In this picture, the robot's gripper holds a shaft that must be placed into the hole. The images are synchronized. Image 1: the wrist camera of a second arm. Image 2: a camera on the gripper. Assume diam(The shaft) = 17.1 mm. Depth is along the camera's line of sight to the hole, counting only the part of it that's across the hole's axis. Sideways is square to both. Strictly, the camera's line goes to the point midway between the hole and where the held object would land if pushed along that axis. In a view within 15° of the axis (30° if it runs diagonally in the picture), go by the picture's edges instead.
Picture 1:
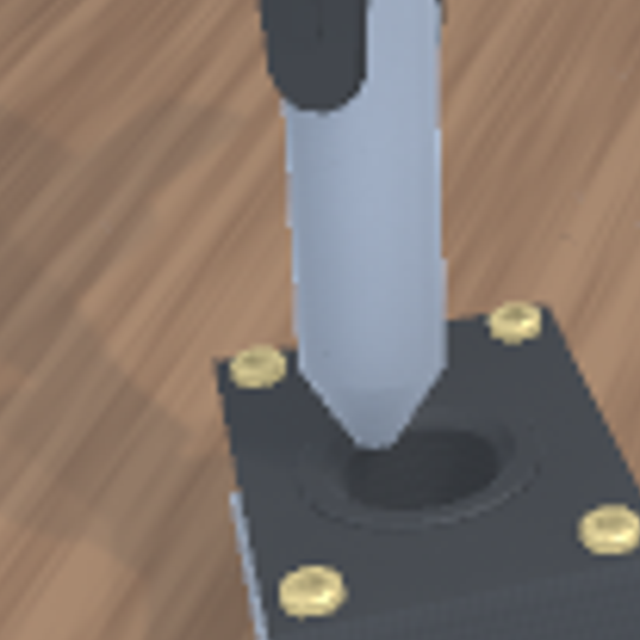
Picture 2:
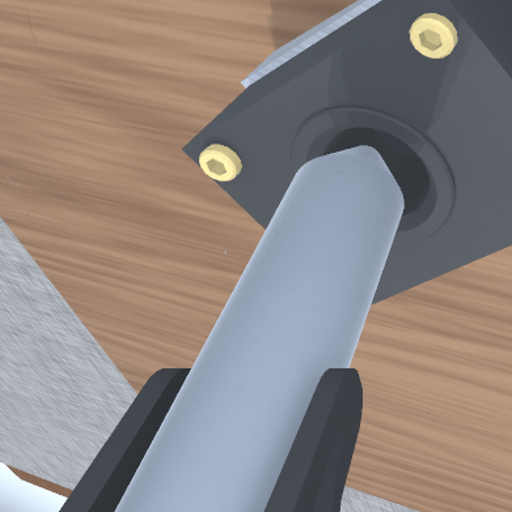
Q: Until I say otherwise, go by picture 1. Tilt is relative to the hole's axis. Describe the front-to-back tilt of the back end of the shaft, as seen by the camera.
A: Leaning away from the camera
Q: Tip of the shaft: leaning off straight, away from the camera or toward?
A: Toward
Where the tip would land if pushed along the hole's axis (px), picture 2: (369, 153)
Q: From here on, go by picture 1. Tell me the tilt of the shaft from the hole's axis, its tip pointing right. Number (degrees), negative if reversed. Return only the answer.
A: -6
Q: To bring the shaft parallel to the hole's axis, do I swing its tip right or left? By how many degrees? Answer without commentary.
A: Right, 6°
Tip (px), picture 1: (375, 439)
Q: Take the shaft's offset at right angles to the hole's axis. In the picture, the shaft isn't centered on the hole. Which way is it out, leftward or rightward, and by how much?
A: Leftward, 5 mm
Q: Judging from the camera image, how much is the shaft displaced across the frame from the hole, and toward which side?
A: 5 mm toward the left
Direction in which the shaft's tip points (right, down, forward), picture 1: [-0.06, 0.91, 0.42]
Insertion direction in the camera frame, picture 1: [0.01, 0.84, 0.55]
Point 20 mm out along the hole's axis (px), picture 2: (314, 262)
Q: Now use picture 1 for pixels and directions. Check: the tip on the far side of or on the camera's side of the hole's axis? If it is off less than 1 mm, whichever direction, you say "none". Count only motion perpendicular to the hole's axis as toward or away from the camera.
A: Far side
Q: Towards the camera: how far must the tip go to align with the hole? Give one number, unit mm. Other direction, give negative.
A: 3
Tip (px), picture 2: (366, 156)
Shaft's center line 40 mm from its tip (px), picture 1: (362, 120)
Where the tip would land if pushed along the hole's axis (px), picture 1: (376, 446)
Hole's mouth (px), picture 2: (371, 180)
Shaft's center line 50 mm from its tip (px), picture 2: (248, 425)
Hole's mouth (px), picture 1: (419, 455)
